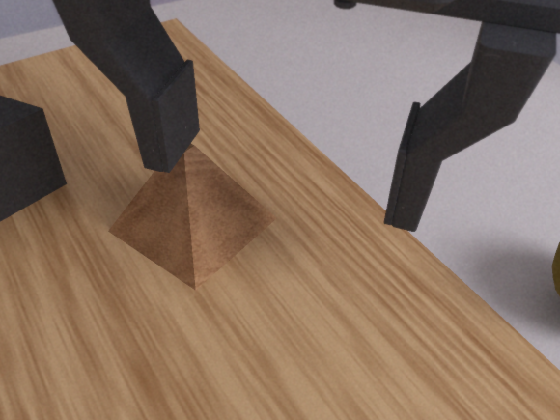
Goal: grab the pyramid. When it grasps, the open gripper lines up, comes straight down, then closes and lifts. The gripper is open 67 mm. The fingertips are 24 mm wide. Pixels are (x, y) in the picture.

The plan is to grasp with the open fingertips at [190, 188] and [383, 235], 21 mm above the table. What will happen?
A finger hits the pyramid on the way in.
